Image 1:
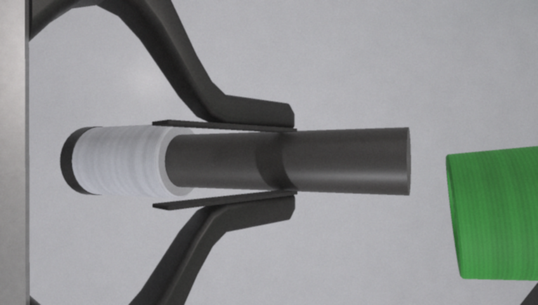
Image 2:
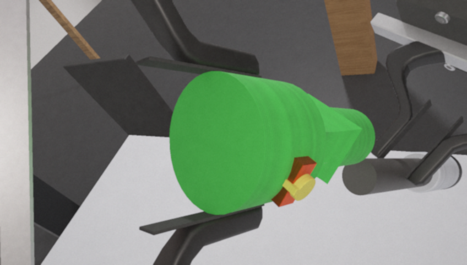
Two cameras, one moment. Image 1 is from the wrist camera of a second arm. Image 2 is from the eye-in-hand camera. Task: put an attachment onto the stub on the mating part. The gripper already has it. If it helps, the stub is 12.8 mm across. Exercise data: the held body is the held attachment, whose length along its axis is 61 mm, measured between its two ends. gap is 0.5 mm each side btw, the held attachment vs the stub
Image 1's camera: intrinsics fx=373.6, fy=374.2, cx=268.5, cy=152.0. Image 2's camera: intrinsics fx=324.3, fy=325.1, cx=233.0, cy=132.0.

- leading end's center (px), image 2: [347, 136]
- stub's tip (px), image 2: [358, 176]
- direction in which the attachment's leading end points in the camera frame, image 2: [0.71, -0.01, 0.71]
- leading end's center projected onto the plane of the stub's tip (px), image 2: [357, 137]
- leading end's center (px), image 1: [452, 214]
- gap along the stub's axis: 6.8 mm
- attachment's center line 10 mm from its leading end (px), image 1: [530, 212]
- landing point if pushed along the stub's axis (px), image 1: [405, 212]
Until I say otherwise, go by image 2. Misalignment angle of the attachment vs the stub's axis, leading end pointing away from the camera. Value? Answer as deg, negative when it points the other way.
4.2
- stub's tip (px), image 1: [409, 161]
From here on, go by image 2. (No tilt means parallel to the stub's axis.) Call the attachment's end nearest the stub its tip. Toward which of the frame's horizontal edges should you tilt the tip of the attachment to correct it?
Toward the bottom edge
